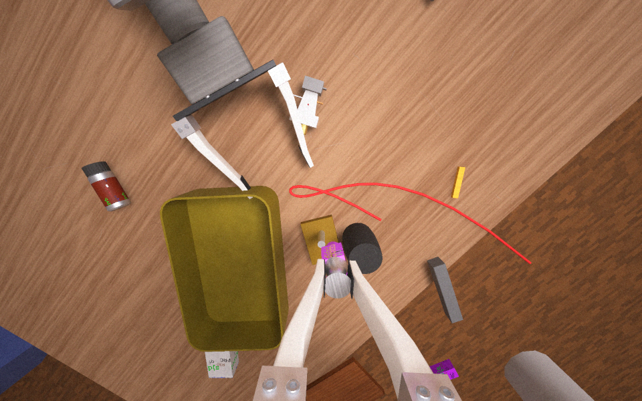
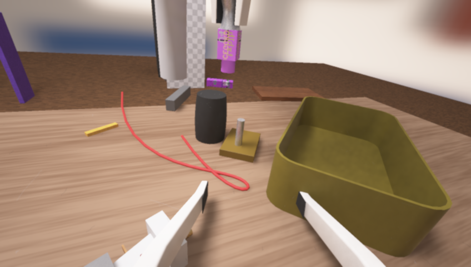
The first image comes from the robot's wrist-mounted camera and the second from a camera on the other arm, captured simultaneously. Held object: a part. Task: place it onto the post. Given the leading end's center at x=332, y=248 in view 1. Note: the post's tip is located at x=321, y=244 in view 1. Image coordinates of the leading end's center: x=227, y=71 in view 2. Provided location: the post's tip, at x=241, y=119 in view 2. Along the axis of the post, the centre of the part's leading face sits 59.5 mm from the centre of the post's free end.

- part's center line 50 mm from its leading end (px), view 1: x=336, y=275
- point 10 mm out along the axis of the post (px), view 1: x=321, y=247
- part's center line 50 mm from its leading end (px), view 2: x=231, y=15
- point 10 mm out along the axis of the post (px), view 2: x=242, y=112
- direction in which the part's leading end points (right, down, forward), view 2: [-0.08, 0.87, 0.49]
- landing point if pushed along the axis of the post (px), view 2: x=223, y=123
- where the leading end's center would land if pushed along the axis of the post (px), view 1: x=330, y=226
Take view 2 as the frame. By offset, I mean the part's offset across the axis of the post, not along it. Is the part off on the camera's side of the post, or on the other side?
the camera's side
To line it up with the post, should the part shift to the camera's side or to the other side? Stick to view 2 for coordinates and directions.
the other side
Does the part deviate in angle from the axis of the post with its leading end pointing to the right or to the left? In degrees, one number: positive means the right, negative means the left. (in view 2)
1
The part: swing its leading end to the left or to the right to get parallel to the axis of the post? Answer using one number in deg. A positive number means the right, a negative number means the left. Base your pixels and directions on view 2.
-1
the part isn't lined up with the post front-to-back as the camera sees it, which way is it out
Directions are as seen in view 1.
forward, toward the camera
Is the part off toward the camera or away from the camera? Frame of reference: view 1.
toward the camera
